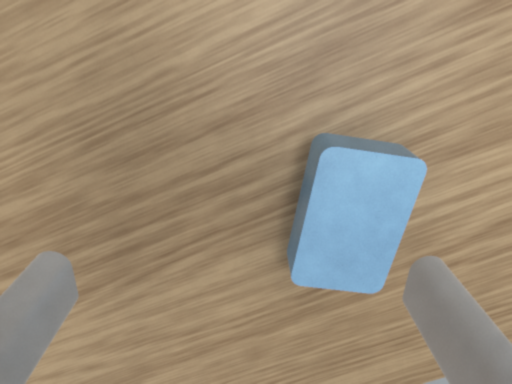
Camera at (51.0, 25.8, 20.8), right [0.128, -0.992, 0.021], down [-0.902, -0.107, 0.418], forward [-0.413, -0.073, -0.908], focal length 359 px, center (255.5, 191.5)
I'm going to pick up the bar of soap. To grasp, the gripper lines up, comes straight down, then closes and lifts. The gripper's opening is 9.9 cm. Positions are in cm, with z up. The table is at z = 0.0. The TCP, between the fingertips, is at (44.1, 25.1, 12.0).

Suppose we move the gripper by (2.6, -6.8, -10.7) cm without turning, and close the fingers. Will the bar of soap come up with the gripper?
No.

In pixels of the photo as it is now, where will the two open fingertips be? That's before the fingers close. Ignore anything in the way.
(283, 127) and (458, 131)

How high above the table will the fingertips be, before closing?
1.3 cm

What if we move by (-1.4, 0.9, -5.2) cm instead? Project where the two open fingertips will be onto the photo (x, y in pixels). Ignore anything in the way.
(109, 227) and (331, 230)

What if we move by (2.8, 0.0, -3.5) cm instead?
(113, 150) and (388, 156)
